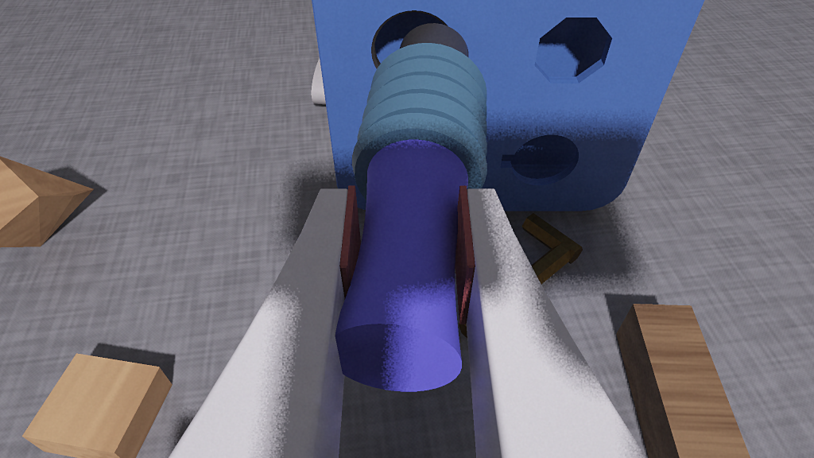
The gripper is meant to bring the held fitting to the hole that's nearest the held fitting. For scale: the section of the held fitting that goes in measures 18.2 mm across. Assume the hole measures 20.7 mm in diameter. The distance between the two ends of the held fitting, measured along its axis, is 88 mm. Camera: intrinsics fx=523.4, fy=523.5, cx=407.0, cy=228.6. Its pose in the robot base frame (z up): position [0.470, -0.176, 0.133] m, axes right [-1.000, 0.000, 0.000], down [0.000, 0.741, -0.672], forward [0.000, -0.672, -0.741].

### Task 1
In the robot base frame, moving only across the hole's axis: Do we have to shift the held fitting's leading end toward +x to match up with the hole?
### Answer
Yes
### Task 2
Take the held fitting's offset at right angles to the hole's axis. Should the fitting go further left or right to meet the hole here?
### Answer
left
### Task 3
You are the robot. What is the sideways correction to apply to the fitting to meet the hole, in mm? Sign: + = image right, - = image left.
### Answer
-5 mm
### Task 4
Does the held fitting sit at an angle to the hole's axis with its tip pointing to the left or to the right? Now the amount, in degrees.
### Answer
Right, 6°
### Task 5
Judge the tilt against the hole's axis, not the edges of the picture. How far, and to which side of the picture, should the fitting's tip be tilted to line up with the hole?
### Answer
6° to the left
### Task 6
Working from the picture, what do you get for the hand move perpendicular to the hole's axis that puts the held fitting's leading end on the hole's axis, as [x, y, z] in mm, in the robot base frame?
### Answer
[5.2, 0.0, 0.3]
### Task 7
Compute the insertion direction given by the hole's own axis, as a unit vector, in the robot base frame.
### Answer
[0.00, -1.00, 0.00]
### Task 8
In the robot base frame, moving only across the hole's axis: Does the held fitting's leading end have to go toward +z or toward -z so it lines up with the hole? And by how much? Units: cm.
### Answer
0.0 cm
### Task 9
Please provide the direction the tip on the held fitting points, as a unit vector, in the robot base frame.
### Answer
[-0.10, -0.99, 0.00]
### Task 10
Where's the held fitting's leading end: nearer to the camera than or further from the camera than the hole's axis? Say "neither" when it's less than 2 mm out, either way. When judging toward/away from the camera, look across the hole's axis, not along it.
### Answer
neither
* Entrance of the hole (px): [413, 52]
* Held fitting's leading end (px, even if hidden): [433, 55]
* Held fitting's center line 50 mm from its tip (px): [416, 185]
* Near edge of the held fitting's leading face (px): [433, 23]
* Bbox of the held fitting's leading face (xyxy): [401, 23, 467, 84]
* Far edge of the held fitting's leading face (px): [434, 84]
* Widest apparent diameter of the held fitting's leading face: 66 px
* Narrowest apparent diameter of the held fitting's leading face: 60 px
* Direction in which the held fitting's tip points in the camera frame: [0.10, -0.74, 0.67]
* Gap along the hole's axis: 0.1 cm
